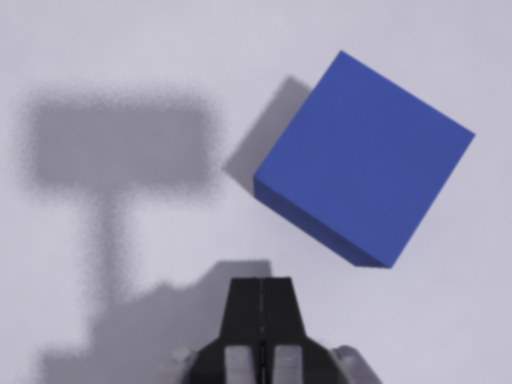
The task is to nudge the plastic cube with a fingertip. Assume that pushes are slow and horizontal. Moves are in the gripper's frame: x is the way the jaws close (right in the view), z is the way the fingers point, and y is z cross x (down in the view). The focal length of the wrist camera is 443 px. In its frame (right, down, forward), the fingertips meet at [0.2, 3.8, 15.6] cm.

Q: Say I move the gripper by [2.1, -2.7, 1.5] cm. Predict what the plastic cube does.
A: It slides along with almost no turn.

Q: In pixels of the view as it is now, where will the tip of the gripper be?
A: [316, 211]

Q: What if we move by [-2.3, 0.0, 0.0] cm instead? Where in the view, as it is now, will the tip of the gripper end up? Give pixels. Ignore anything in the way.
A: [196, 300]

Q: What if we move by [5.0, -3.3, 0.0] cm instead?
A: [414, 210]
